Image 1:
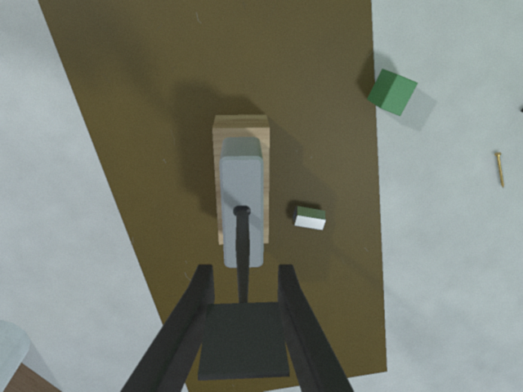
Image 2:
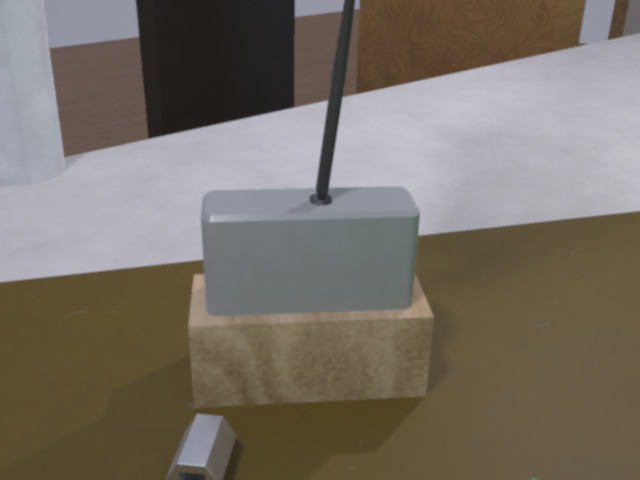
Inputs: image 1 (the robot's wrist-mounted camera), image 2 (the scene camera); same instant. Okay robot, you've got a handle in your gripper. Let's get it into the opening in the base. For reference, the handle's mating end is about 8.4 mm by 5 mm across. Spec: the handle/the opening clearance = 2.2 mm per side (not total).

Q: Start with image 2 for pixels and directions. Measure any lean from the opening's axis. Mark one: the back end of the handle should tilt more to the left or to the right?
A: left
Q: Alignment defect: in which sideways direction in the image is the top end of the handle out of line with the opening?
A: Right
